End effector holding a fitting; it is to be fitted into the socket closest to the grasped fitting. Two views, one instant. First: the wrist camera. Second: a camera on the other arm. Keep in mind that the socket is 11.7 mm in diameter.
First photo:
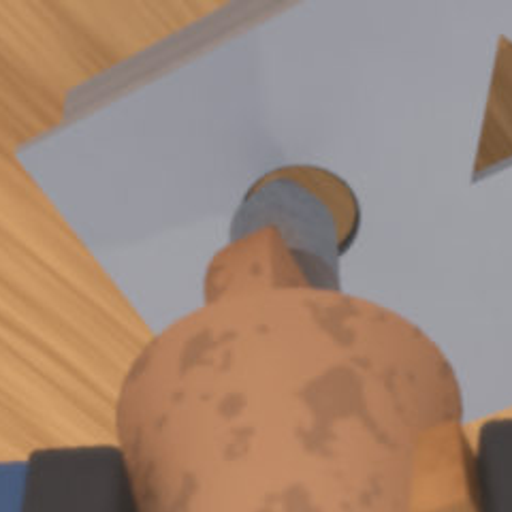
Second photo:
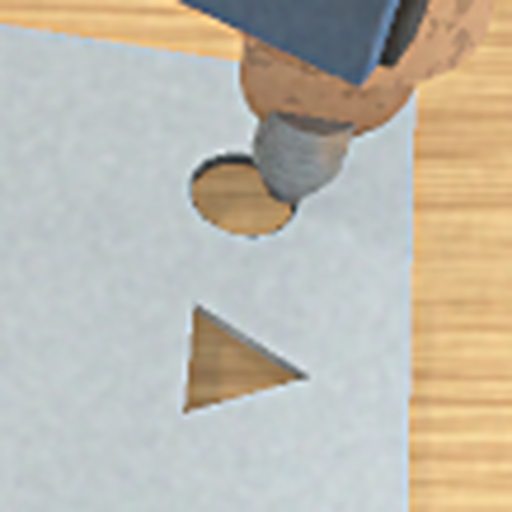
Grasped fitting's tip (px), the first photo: (281, 199)
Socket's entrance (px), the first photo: (299, 220)
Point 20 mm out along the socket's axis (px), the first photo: (306, 352)
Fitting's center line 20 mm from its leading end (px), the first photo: (286, 335)
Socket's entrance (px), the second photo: (243, 194)
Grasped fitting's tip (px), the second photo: (286, 188)
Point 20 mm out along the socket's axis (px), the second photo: (279, 72)
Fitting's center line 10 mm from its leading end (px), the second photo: (305, 128)
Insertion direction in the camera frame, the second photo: [-0.05, 0.60, 0.80]
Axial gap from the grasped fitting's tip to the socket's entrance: 2.3 mm
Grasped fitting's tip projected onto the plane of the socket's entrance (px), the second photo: (281, 201)
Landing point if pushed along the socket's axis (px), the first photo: (280, 185)
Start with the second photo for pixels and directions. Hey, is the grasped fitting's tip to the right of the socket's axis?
Yes
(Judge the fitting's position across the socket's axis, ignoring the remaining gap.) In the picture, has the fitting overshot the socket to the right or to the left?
It has overshot to the right.
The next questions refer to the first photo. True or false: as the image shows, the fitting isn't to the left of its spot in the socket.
False
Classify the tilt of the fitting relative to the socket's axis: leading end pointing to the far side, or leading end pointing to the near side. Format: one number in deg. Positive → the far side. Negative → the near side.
0
